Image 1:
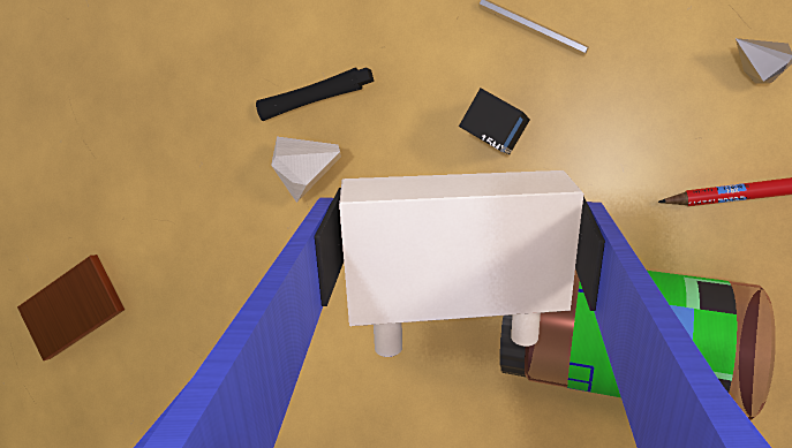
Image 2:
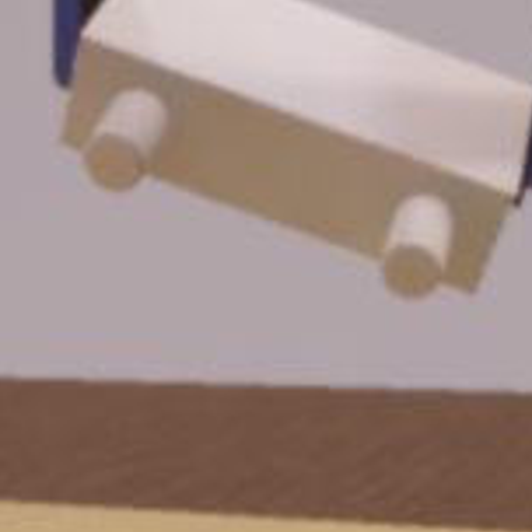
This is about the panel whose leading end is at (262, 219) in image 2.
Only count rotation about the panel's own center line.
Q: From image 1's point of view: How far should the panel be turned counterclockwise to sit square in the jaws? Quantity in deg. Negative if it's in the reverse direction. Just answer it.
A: -8.6

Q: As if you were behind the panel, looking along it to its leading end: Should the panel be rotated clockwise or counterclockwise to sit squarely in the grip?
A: Clockwise

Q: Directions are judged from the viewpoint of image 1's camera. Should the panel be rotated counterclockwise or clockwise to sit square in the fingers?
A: Clockwise

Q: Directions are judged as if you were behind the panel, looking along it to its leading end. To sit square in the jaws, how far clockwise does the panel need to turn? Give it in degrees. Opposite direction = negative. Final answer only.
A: +8.6
